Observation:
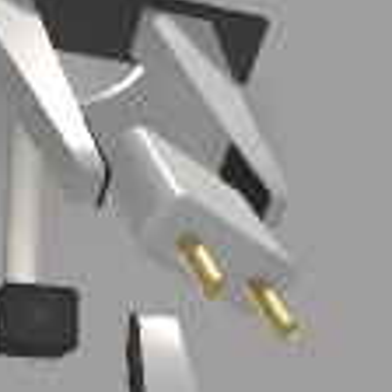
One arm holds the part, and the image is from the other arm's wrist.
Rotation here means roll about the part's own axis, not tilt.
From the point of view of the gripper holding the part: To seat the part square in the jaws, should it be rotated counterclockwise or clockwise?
Clockwise
